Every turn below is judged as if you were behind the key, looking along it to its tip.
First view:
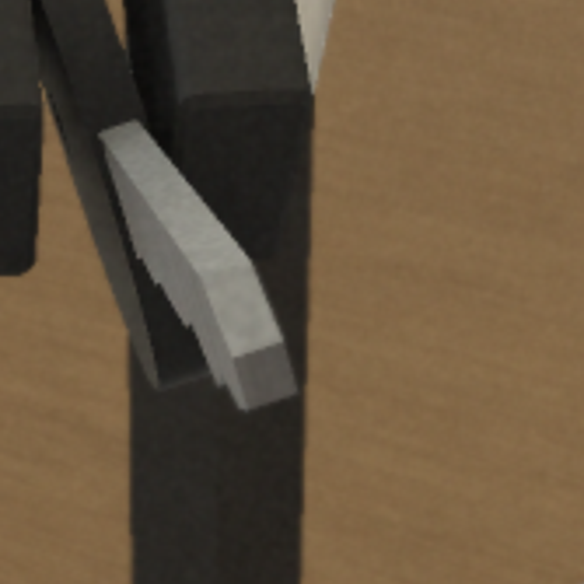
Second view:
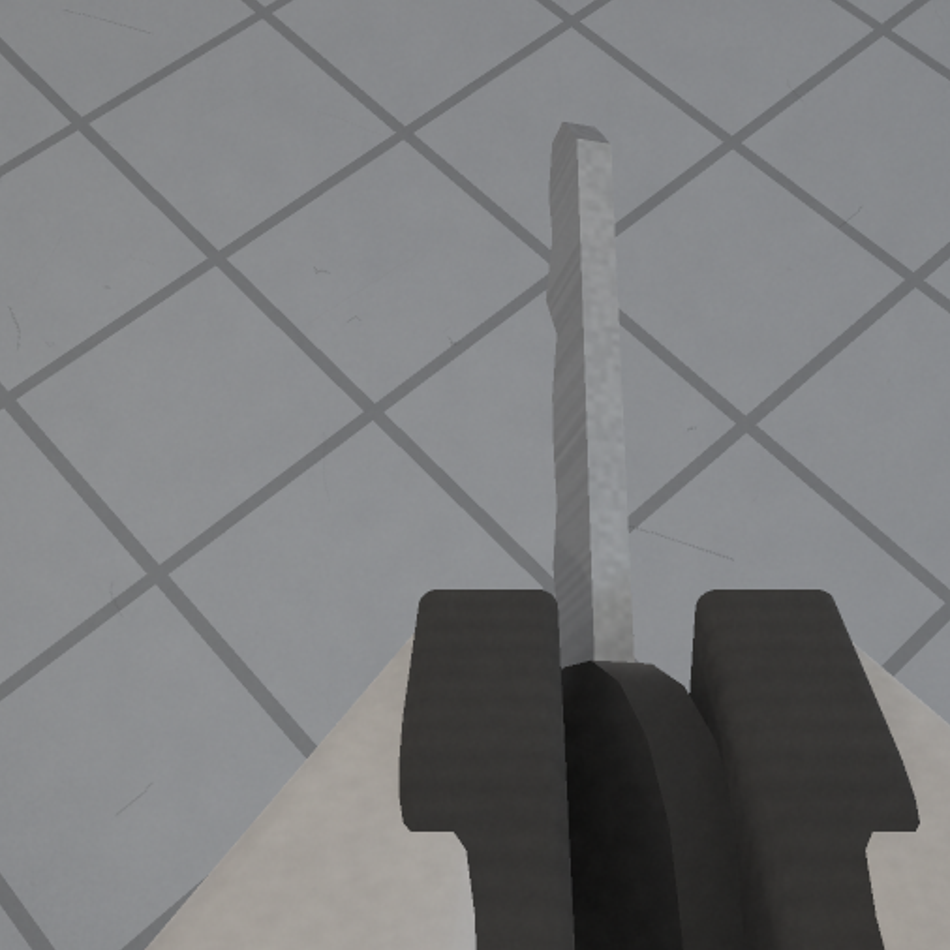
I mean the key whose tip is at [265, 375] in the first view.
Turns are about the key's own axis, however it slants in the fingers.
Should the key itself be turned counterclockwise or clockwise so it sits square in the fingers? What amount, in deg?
15° counterclockwise
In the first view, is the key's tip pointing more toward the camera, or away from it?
Toward
